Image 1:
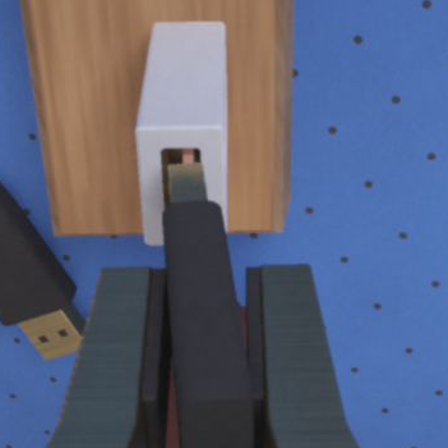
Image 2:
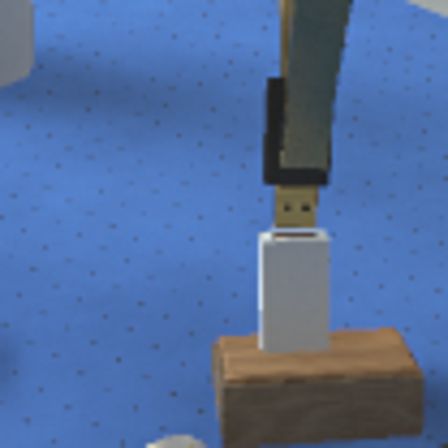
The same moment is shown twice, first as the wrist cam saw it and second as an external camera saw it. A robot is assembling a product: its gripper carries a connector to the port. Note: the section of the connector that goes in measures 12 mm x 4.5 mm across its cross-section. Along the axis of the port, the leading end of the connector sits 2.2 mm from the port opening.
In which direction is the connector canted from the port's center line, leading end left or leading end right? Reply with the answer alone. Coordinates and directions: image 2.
Left
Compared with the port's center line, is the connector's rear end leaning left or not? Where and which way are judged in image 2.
No
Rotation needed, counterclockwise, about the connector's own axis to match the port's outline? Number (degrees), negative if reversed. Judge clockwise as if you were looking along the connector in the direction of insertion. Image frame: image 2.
0
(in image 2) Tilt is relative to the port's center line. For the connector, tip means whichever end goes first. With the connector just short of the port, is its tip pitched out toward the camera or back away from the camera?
Out toward the camera
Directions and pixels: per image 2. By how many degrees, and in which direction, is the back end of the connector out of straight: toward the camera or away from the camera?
6°, away from the camera
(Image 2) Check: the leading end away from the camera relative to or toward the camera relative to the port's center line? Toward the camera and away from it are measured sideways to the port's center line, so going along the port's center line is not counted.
Away
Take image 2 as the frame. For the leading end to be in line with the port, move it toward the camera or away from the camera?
Toward
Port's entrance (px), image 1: (182, 189)
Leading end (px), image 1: (187, 200)
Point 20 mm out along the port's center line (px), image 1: (175, 284)
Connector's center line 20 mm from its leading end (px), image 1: (199, 304)
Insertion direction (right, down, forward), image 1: [-0.03, -0.54, 0.84]
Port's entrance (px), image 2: (294, 235)
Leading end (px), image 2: (294, 226)
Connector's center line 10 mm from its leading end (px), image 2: (295, 191)
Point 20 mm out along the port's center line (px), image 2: (293, 166)
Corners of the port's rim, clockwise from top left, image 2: (270, 233), (315, 232), (317, 236), (272, 238)
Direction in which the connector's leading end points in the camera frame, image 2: [-0.05, 0.99, 0.11]
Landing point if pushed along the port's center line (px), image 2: (294, 234)
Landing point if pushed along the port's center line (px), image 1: (187, 190)
